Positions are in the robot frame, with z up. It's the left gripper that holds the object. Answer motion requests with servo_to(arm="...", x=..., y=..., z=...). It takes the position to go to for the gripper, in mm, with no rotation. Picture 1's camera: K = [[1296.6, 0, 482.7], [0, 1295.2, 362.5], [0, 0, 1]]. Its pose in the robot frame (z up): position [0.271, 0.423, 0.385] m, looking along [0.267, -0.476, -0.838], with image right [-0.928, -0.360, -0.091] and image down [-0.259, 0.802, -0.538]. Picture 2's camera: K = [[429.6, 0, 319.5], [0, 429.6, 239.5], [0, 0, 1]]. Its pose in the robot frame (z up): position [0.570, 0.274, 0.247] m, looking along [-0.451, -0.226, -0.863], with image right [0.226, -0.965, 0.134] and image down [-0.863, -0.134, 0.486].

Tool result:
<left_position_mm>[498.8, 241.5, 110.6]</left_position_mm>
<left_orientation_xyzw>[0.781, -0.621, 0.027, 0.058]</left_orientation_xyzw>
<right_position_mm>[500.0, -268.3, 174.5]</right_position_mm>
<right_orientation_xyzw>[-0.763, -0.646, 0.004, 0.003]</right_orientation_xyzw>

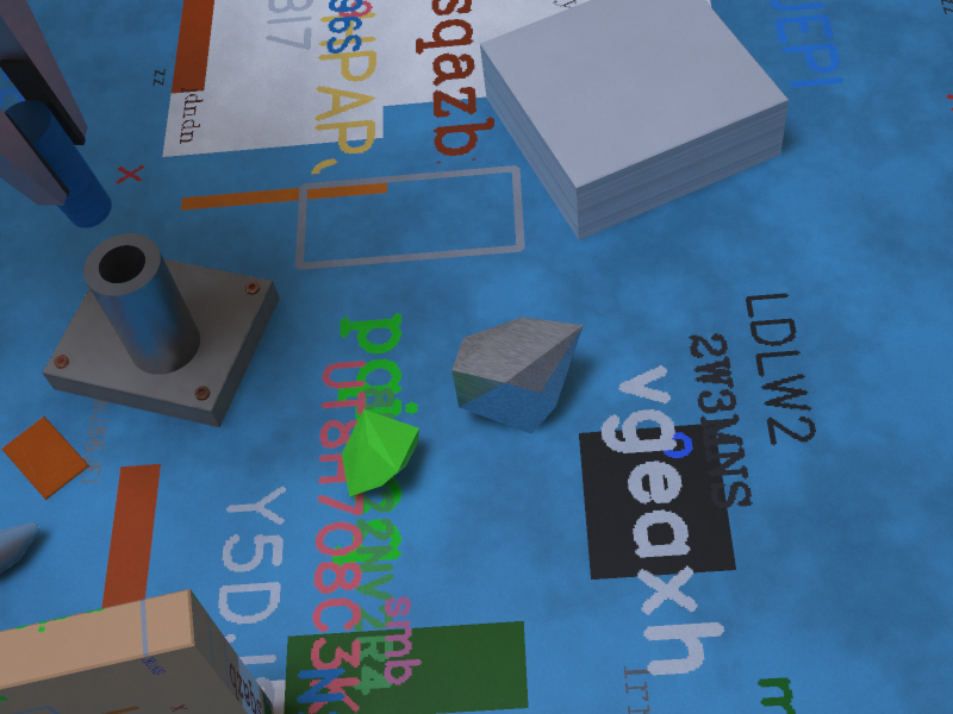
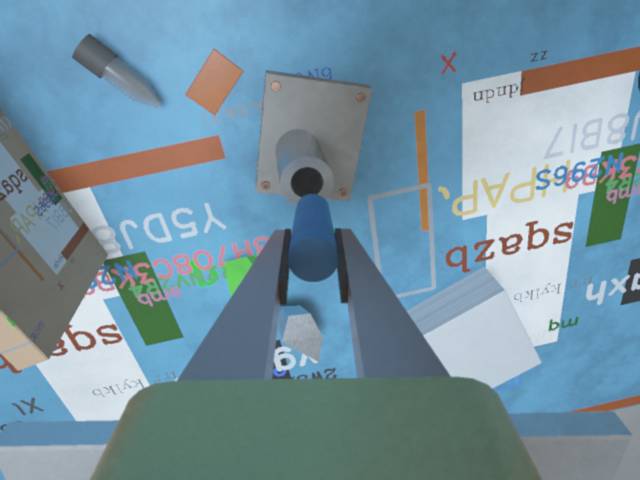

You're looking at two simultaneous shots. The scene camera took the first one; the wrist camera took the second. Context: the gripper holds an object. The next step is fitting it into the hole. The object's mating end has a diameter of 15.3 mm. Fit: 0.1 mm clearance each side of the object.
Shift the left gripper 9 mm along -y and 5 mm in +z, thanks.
servo_to(arm="left", x=498.8, y=232.5, z=115.6)
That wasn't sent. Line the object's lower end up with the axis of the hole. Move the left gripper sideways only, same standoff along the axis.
servo_to(arm="left", x=499.1, y=240.7, z=110.6)
